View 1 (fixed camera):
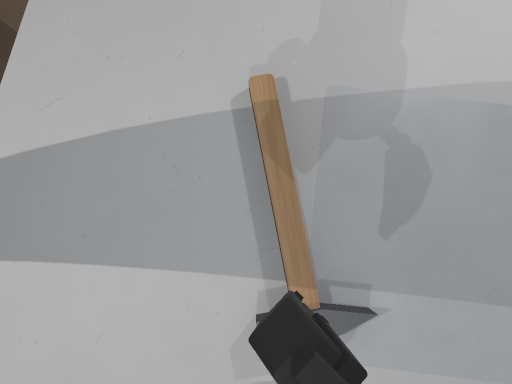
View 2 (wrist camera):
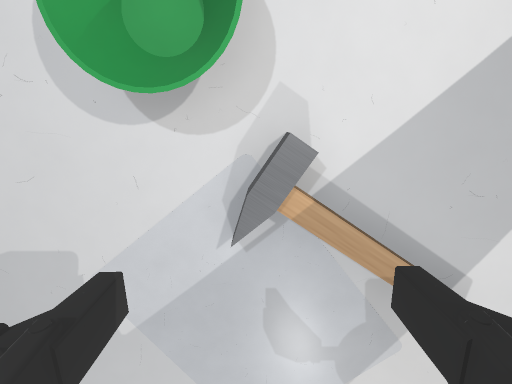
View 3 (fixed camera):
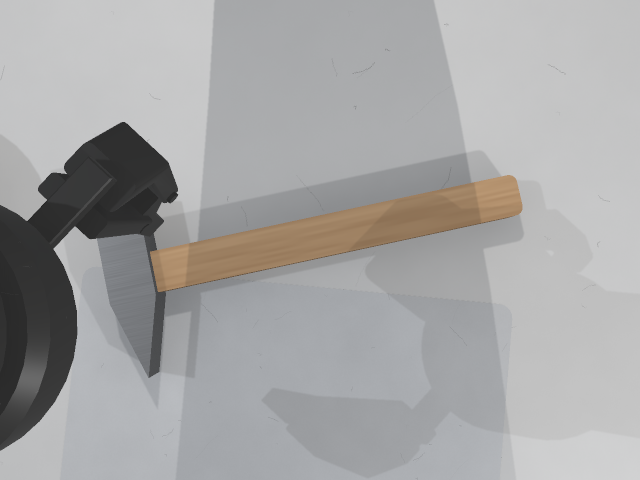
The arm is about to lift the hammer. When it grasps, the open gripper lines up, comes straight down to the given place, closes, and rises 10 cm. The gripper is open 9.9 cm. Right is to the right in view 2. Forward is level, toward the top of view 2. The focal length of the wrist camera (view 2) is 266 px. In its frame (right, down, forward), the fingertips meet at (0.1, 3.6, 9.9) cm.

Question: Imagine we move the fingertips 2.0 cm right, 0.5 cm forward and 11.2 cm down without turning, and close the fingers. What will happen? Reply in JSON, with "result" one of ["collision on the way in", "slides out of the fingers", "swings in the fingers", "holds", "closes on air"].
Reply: {"result": "closes on air"}

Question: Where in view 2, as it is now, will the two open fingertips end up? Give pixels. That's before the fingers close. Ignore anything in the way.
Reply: (219, 199) and (347, 196)

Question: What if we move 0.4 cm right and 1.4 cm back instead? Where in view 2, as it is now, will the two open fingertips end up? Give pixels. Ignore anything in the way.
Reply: (141, 324) and (399, 319)

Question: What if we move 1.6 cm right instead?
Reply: (168, 292) and (435, 287)

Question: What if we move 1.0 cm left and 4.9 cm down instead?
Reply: (149, 238) and (329, 234)

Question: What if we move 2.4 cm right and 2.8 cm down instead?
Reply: (203, 256) and (412, 252)

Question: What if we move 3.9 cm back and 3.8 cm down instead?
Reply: (167, 314) and (348, 310)

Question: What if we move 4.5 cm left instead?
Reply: (4, 292) and (270, 287)

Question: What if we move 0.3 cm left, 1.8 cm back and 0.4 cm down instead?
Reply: (127, 325) and (374, 320)
